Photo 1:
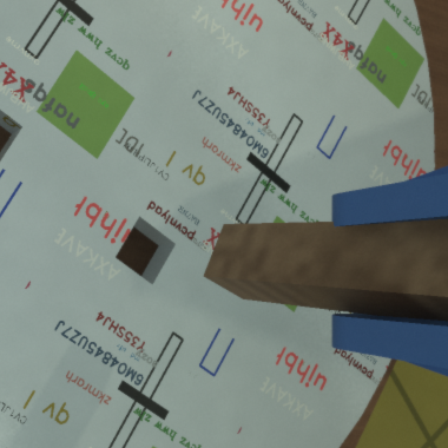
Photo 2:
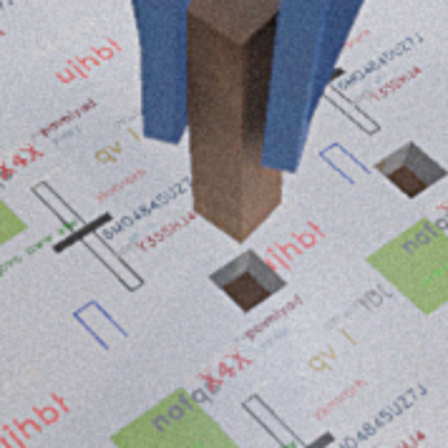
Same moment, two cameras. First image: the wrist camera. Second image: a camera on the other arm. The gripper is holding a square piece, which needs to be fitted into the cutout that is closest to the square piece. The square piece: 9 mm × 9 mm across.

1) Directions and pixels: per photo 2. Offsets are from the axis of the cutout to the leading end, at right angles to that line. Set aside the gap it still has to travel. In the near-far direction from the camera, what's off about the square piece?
It's too near the camera.
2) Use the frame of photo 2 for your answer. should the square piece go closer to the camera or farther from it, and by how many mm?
farther from the camera, 3.2 mm
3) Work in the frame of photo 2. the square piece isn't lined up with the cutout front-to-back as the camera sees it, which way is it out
forward, toward the camera
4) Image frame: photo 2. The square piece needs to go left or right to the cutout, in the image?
Right
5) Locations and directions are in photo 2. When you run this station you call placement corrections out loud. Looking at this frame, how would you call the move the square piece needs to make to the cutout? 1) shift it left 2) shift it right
2
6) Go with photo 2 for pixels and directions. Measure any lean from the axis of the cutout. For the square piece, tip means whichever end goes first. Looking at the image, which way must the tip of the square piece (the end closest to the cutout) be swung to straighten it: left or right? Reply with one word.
left
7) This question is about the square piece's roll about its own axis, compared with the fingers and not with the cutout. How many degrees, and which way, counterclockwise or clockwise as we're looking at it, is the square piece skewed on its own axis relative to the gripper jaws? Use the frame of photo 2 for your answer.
24 degrees clockwise
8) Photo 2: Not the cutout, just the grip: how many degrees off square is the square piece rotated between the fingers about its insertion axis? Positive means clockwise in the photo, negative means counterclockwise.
24°
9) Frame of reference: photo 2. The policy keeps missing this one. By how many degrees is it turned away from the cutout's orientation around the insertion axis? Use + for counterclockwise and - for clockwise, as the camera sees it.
9°
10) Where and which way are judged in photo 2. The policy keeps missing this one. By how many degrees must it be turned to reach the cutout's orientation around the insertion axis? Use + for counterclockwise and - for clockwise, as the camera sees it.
-9°
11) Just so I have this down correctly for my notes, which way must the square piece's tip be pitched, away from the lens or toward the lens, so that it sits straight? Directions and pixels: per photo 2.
Toward
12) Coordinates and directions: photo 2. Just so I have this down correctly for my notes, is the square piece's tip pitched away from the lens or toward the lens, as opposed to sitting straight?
Away
